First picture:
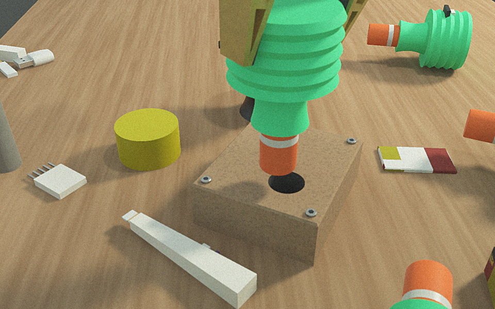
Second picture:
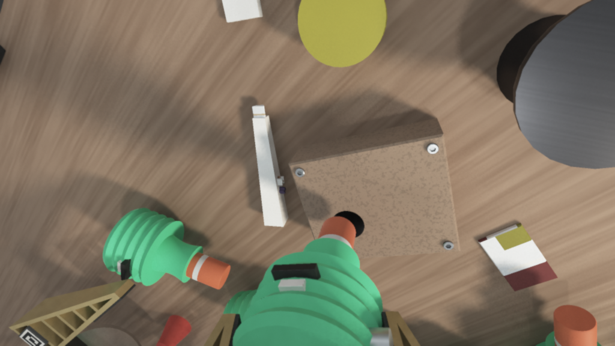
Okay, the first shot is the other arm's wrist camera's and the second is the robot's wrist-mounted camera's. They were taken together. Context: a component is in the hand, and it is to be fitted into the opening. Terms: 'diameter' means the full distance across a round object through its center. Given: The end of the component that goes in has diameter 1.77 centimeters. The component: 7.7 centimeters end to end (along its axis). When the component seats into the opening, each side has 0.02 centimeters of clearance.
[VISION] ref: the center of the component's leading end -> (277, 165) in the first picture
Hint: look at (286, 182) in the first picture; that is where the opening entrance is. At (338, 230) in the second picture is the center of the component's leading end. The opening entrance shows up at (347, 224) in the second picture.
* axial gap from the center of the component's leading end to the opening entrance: 10.5 mm

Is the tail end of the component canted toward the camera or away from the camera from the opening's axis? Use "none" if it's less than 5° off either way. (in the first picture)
none
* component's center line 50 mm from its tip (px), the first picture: (282, 68)

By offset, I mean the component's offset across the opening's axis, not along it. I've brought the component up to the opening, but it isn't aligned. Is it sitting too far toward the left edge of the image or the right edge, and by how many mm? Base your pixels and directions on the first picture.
The left edge, 4.8 mm
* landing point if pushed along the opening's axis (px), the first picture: (276, 182)
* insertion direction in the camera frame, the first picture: [-0.01, 0.82, 0.57]
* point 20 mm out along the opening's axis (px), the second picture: (342, 248)
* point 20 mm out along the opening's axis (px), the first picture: (288, 148)
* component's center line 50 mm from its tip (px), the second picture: (318, 307)
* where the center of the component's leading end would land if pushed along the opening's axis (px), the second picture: (341, 218)

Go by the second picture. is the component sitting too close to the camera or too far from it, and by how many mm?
too close to the camera, 2.8 mm

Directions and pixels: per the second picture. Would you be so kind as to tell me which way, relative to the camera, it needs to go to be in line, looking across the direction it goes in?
Away from the camera
